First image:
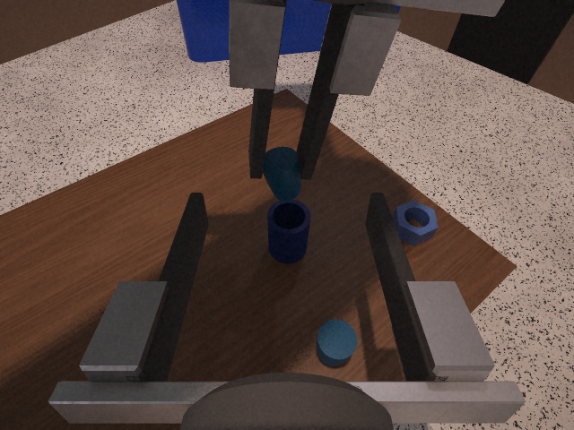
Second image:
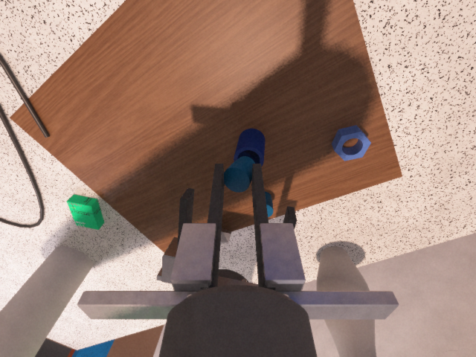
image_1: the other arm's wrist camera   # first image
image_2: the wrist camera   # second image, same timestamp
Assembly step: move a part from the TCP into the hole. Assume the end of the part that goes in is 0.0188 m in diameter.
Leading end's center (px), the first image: [287, 190]
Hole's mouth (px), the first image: [289, 215]
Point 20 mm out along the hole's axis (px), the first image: [289, 193]
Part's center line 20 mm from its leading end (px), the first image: [279, 164]
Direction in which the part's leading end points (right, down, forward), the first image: [0.20, 0.63, 0.75]
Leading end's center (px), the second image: [246, 165]
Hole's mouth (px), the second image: [248, 160]
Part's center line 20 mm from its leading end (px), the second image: [237, 178]
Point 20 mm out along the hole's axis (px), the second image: [246, 173]
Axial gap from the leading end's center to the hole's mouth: 16.3 mm
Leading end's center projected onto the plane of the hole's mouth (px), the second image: [247, 154]
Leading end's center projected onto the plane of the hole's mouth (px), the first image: [286, 208]
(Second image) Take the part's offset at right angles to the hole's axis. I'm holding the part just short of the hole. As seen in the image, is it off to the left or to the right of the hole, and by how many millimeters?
To the left, 1.4 mm
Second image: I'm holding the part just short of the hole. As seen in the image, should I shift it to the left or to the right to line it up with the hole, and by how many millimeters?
To the right, 1.4 mm
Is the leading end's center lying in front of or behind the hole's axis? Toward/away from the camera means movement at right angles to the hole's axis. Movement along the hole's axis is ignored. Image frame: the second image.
In front
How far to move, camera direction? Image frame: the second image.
5.4 mm away from the camera.
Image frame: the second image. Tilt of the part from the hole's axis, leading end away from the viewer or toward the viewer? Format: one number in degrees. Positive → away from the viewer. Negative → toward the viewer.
3
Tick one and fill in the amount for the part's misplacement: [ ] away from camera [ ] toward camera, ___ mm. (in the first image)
Away from camera, 5.4 mm
